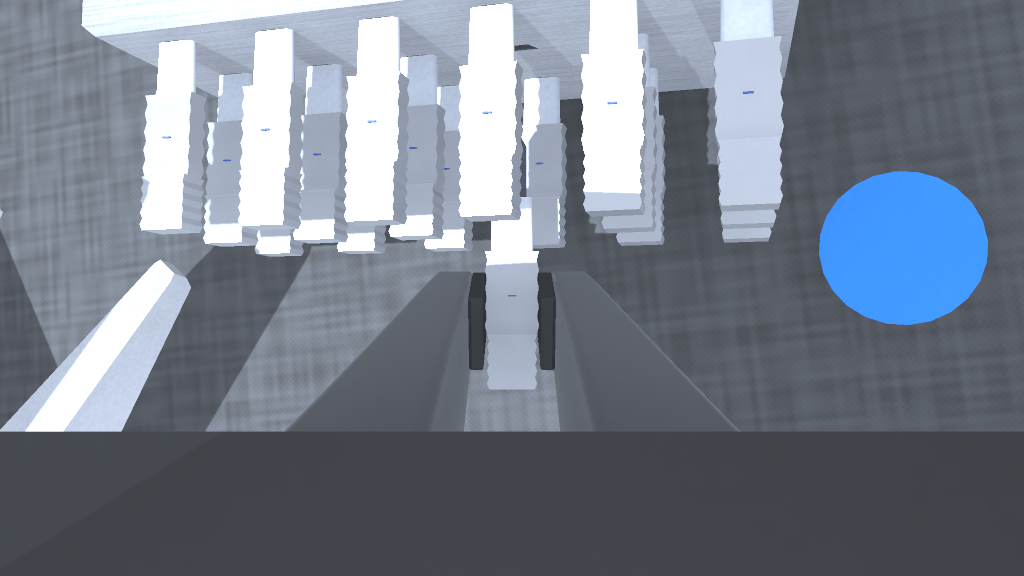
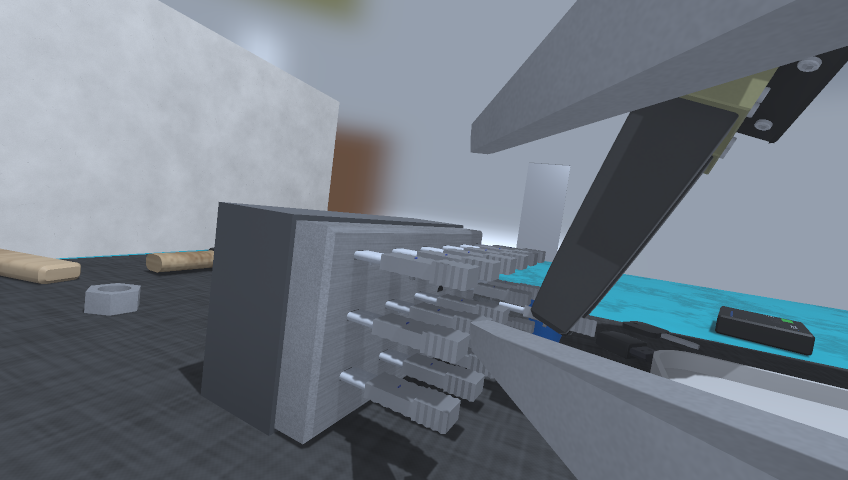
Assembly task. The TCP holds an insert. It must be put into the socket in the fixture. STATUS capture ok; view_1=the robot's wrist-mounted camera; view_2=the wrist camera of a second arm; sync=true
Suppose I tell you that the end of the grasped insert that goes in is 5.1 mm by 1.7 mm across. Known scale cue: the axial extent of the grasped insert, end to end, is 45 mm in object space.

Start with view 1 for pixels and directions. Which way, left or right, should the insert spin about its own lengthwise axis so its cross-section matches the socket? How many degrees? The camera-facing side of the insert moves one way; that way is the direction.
Left, 15 degrees
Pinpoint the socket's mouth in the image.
(519, 47)
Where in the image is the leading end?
(511, 134)
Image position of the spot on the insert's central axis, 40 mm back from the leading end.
(511, 358)
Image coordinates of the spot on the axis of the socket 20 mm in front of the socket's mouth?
(519, 157)
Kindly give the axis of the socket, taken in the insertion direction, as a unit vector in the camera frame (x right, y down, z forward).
[0.00, -1.00, 0.08]
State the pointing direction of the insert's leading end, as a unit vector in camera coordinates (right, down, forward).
[0.00, -1.00, 0.06]
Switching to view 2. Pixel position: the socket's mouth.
(440, 288)
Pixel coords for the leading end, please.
(473, 297)
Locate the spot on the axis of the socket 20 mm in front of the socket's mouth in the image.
(484, 299)
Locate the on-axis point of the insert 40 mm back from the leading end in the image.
(579, 325)
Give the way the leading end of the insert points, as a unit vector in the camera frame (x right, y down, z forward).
[-0.87, -0.16, 0.47]
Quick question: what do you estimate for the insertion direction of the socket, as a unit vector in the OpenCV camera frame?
[-0.87, -0.14, 0.47]
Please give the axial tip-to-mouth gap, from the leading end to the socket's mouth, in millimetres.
15.7 mm
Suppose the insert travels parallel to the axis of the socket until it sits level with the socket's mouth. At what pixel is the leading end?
(438, 289)
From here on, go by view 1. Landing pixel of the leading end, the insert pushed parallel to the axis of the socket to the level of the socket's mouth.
(512, 49)
